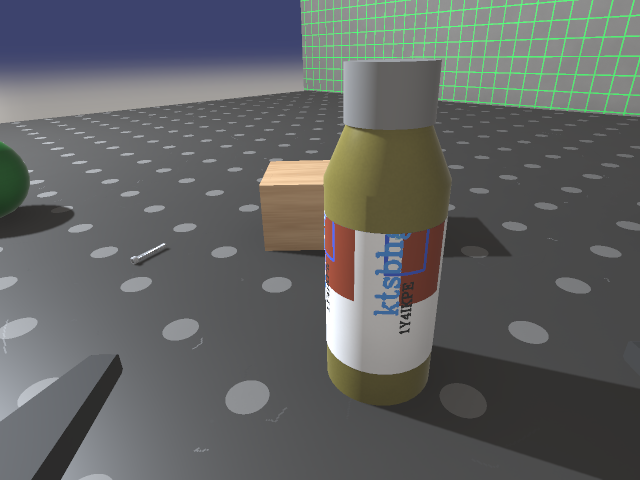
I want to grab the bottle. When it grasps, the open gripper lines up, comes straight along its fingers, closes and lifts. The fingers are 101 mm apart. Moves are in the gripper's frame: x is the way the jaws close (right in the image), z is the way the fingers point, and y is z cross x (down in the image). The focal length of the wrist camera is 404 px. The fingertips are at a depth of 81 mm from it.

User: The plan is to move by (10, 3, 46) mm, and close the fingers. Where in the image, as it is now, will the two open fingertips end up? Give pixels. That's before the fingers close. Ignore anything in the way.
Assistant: (221, 262) and (549, 254)

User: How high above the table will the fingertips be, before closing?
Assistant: 60 mm

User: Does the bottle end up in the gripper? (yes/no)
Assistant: no
